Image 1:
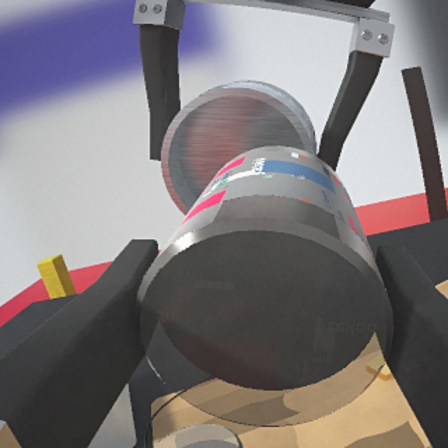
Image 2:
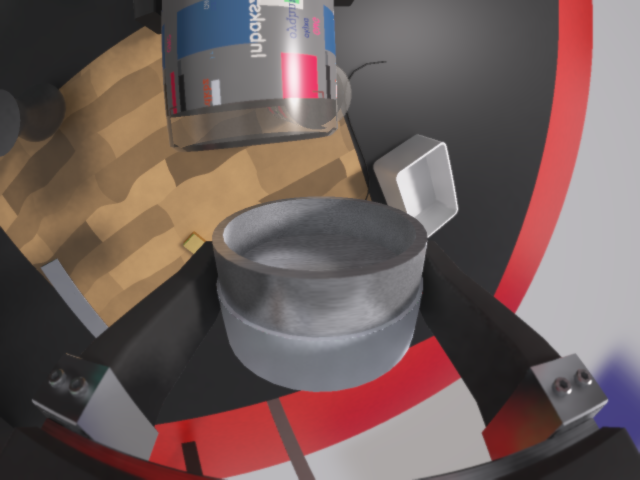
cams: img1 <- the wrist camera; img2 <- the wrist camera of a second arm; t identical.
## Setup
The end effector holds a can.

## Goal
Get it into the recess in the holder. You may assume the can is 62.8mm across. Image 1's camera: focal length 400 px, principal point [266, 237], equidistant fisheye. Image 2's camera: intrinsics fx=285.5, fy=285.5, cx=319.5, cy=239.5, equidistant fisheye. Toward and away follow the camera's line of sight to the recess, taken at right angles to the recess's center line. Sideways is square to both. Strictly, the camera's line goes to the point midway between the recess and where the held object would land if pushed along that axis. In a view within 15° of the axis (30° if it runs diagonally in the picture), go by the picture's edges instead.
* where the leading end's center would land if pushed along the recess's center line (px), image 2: [258, 214]
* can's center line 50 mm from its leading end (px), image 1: [269, 277]
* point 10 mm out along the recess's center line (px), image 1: [231, 171]
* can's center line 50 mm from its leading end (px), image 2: [247, 12]
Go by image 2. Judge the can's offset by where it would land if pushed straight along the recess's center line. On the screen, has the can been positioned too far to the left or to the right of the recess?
It has been positioned too far to the left.
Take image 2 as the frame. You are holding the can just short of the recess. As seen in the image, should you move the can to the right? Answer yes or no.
Yes
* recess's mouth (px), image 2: [319, 223]
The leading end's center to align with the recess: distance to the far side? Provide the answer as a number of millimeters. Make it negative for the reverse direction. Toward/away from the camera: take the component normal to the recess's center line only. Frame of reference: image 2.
-14
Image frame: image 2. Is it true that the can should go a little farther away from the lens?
No
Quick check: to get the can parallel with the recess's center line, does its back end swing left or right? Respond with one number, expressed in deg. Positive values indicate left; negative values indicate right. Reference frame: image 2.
-2
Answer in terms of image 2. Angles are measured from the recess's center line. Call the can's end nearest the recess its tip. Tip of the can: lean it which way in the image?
Left
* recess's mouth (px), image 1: [235, 166]
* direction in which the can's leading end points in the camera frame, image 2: [0.04, 0.90, 0.43]
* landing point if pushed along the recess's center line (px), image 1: [282, 195]
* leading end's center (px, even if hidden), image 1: [277, 219]
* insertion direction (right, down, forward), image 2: [0.00, 0.92, 0.40]
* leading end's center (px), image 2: [253, 138]
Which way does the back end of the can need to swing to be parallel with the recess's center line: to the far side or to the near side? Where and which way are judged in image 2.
far side
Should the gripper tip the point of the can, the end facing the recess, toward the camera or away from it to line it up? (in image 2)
Toward the camera
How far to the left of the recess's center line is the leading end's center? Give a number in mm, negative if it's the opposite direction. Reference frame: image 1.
-26
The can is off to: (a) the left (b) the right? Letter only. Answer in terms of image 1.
b
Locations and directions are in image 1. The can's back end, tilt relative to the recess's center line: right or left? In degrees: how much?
right, 1 degree
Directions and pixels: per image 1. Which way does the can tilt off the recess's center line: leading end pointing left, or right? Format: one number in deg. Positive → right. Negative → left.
-1
